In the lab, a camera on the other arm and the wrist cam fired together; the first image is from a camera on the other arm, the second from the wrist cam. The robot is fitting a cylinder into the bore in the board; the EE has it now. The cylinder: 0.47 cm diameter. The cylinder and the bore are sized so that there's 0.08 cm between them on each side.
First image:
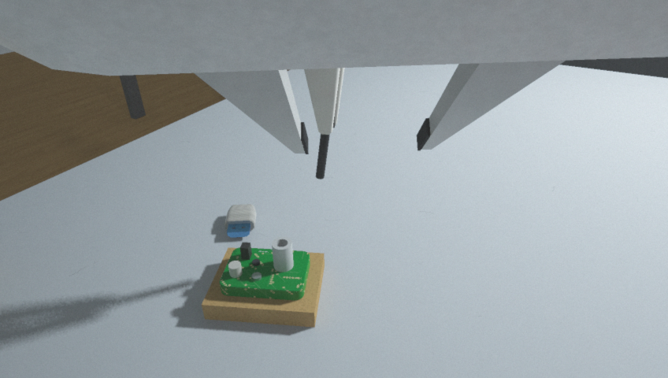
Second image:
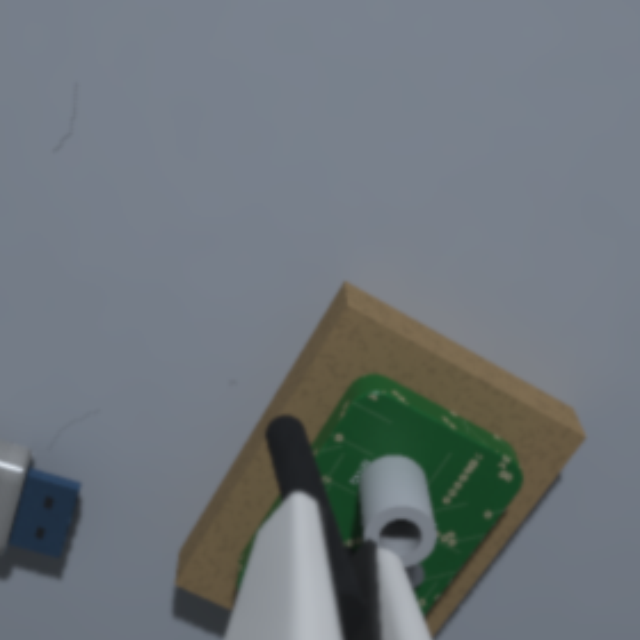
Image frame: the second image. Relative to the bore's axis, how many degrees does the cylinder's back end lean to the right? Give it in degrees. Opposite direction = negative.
7
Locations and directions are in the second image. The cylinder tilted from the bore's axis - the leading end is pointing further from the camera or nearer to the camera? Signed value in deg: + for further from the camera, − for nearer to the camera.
4
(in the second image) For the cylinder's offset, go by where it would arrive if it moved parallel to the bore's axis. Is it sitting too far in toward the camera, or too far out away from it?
Too far in toward the camera
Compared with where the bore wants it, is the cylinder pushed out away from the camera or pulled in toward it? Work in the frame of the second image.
Pulled in
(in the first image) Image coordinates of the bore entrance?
(281, 243)
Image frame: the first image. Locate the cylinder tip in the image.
(319, 176)
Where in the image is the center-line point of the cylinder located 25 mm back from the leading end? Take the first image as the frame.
(324, 136)
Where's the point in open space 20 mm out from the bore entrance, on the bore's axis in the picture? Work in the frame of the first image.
(279, 211)
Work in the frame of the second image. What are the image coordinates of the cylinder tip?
(285, 433)
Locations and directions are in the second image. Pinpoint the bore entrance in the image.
(400, 537)
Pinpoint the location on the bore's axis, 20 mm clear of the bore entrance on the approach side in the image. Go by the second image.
(412, 617)
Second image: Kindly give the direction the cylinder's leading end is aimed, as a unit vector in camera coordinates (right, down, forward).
[-0.14, -0.46, 0.87]
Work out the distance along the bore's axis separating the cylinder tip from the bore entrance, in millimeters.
23.8 mm
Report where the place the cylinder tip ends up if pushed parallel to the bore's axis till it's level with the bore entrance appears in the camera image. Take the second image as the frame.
(285, 352)
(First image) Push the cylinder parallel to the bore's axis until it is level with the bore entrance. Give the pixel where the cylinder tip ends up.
(320, 212)
